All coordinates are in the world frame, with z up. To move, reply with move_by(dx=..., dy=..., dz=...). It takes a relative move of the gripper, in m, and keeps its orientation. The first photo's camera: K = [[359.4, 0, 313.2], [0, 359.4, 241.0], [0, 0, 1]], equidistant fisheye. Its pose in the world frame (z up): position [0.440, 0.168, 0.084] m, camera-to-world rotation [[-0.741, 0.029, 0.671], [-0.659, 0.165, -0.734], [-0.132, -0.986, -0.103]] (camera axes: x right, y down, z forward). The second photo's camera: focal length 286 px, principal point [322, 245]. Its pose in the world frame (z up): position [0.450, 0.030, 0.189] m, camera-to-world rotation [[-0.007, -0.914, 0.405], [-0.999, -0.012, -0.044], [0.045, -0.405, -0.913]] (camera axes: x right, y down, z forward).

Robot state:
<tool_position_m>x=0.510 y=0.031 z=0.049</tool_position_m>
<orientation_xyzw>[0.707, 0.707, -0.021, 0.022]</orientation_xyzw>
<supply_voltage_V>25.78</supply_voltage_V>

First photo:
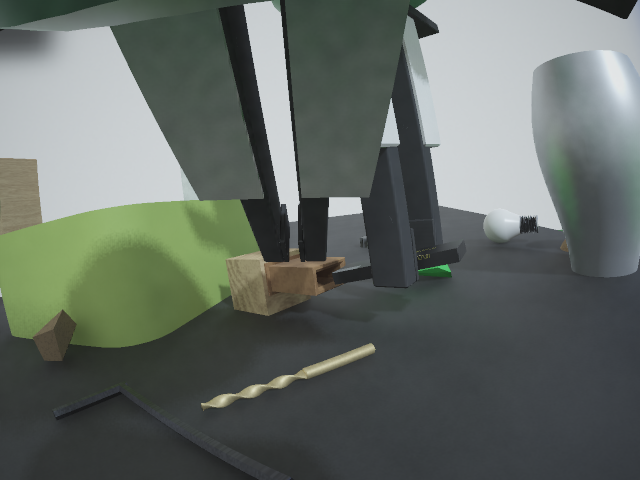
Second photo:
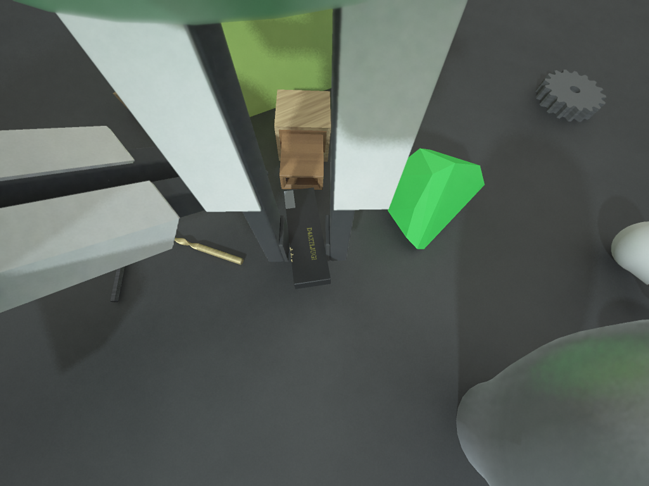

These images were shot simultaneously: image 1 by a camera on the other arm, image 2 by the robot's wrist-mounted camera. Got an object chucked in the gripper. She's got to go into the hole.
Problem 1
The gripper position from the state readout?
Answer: x=0.510 y=0.031 z=0.049

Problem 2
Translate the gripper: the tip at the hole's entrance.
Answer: move_by(dx=0.008, dy=-0.001, dz=-0.001)
